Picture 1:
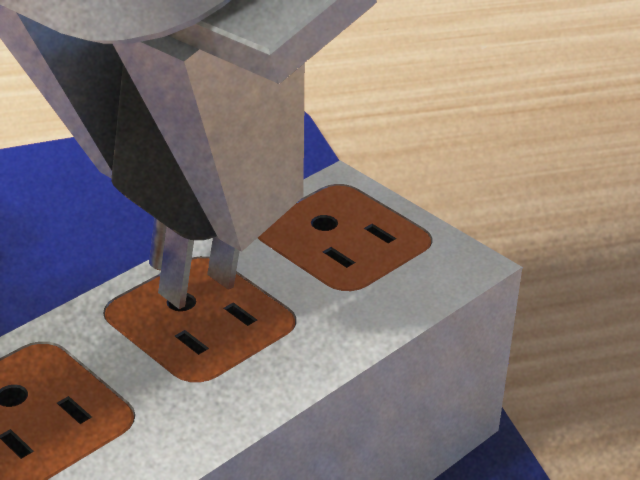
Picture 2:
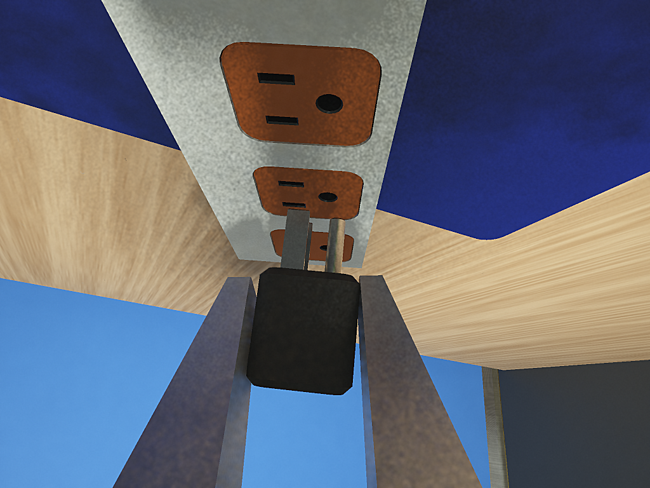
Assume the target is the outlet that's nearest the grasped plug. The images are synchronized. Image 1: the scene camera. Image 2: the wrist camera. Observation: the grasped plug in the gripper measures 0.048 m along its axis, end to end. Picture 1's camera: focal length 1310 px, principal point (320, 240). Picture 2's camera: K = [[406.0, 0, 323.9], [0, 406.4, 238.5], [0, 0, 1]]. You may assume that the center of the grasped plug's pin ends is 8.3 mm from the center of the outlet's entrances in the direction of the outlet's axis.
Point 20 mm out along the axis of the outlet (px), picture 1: (196, 236)

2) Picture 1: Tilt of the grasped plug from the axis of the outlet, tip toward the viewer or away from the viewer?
Toward

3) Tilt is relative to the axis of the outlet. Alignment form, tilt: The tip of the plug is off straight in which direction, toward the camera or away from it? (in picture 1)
The tip is off straight by 5.3° toward the camera.
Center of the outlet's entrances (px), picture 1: (199, 315)

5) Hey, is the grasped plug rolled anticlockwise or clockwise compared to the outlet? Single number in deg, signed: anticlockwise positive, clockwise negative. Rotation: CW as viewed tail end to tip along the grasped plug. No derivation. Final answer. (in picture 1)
0.9
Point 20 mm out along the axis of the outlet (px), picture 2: (302, 255)
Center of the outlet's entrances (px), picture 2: (309, 196)
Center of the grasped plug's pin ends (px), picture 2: (318, 217)

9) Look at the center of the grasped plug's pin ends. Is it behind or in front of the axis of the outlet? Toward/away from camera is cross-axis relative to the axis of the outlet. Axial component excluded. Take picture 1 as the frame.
Behind

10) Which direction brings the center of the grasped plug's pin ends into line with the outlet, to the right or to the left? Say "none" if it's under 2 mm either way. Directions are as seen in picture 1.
Right

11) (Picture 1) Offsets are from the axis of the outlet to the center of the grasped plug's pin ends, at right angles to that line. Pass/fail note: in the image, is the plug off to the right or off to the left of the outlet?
Off to the left
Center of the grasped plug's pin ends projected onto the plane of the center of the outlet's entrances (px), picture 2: (320, 193)
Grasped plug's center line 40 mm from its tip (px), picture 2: (303, 356)

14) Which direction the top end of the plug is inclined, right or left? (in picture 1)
It is inclined to the right.
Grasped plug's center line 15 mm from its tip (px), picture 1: (188, 214)
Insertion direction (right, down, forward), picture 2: [0.08, -0.91, 0.41]
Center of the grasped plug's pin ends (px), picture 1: (179, 279)
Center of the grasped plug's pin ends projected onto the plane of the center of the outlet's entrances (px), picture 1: (181, 311)

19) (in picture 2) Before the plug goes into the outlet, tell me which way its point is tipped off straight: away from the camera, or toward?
Toward

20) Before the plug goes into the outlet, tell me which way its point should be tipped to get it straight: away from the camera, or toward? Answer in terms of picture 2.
Away
